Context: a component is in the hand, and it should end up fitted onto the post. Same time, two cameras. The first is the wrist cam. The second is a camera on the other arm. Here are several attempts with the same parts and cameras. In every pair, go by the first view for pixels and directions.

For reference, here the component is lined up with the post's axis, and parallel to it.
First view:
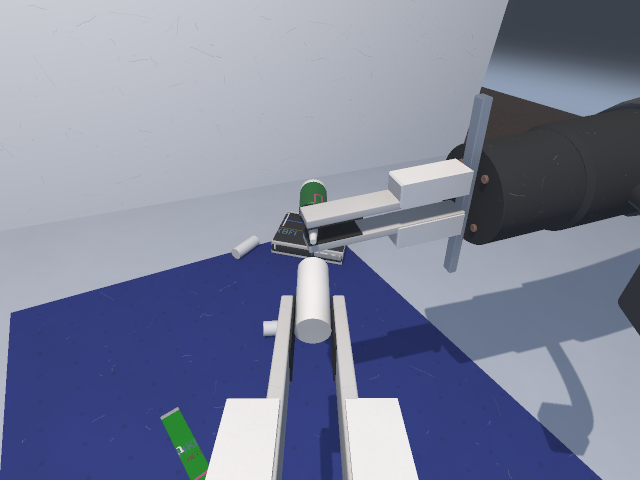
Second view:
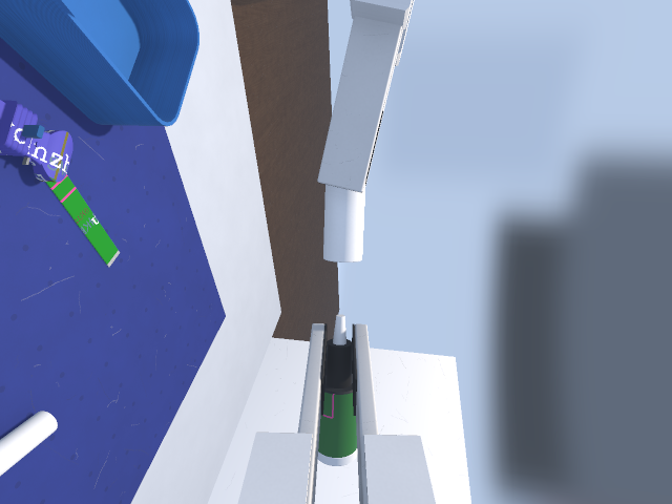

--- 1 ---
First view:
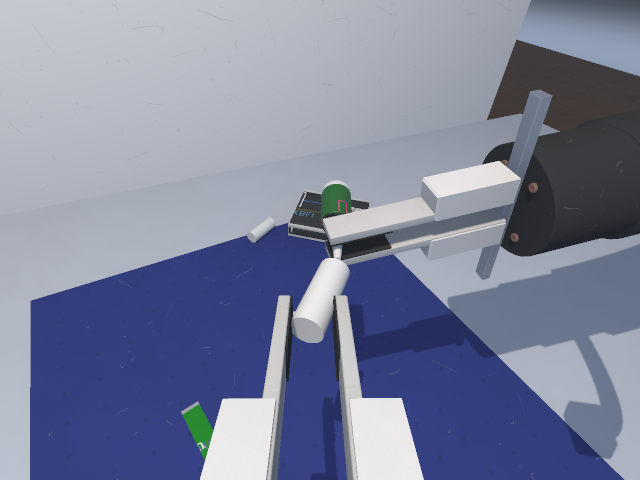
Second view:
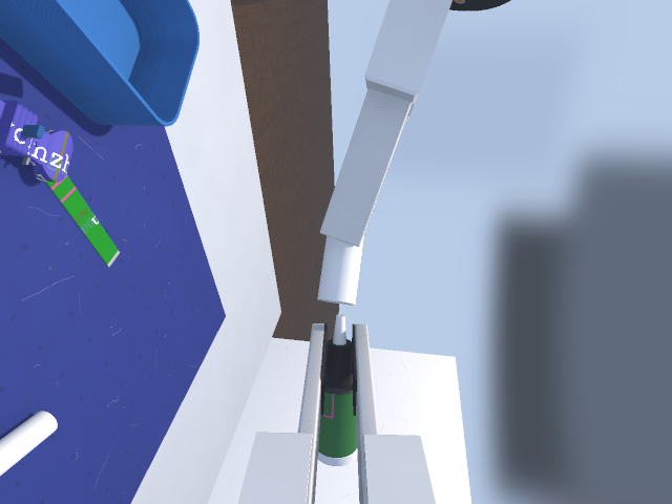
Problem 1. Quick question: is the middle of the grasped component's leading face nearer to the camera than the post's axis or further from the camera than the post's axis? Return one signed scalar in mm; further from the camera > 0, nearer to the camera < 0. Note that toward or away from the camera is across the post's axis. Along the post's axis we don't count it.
2.0
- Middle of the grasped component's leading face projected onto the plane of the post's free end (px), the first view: (334, 262)

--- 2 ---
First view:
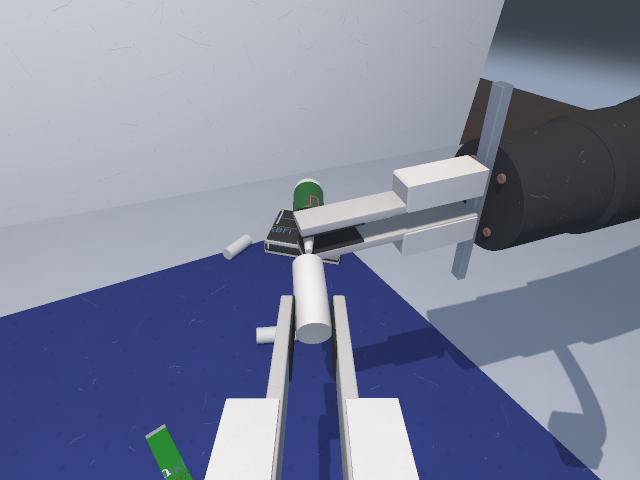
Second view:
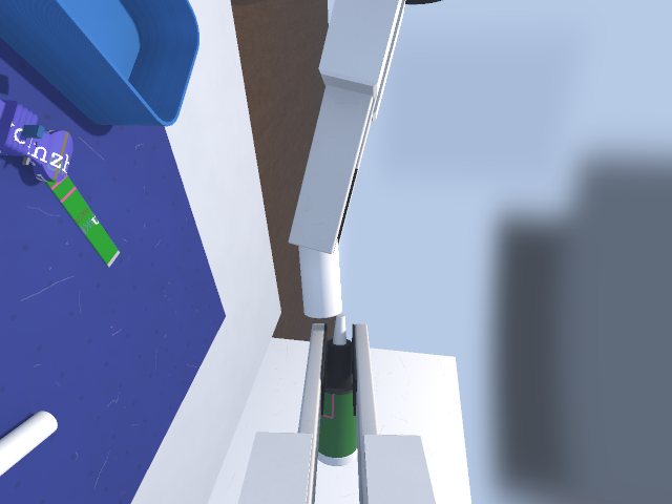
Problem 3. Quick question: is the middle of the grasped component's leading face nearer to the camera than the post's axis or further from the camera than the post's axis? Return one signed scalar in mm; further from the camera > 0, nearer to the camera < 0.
7.1
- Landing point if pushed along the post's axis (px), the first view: (307, 263)

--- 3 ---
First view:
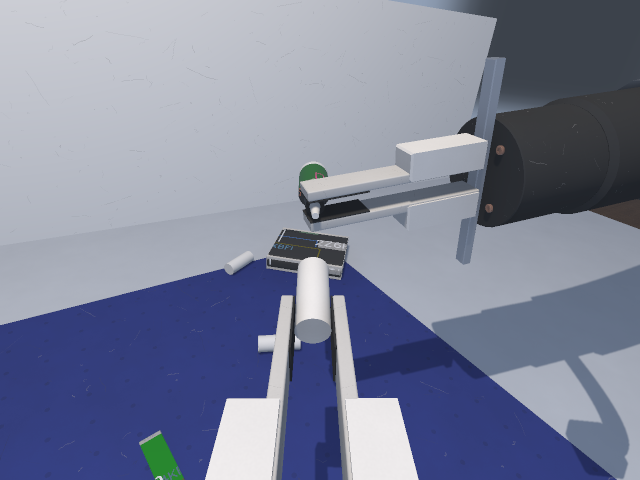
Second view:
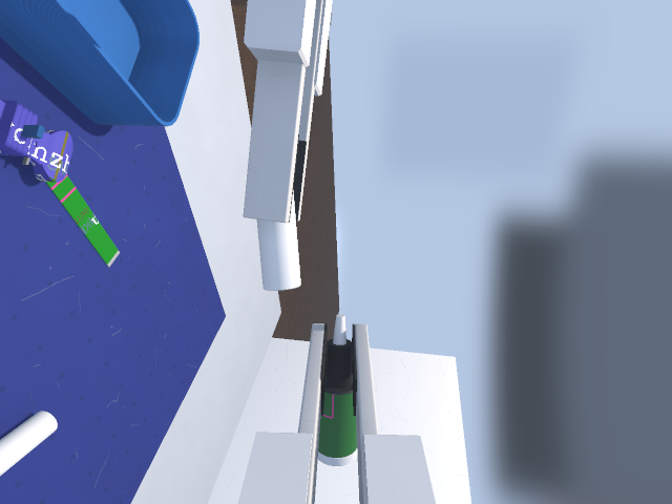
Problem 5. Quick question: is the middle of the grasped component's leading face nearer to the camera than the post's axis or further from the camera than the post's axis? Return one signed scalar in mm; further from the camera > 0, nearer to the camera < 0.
23.9
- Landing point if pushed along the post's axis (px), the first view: (312, 257)
